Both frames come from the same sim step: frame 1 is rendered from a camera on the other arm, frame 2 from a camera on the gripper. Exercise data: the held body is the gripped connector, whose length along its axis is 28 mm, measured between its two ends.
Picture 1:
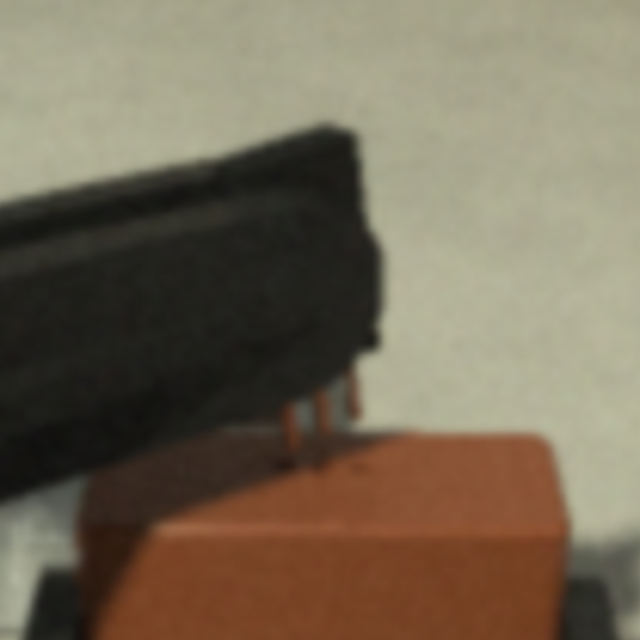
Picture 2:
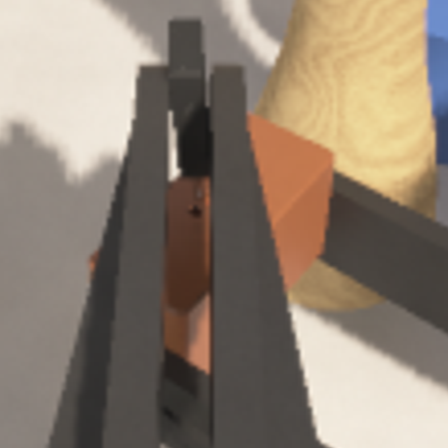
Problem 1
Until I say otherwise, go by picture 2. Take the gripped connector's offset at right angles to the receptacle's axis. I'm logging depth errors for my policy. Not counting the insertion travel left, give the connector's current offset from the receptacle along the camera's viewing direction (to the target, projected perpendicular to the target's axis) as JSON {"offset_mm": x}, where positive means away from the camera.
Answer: {"offset_mm": 1}
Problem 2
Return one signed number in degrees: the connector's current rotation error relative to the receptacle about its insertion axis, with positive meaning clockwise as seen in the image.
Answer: -35.3
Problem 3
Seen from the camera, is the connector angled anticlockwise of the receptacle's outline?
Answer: Yes
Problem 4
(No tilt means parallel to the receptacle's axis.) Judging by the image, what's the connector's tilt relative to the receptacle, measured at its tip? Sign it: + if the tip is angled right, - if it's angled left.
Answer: 4.0°
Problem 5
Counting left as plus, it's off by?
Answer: 2 mm
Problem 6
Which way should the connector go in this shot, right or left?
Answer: It should go right.
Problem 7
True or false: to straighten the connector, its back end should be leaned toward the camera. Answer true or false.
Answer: false
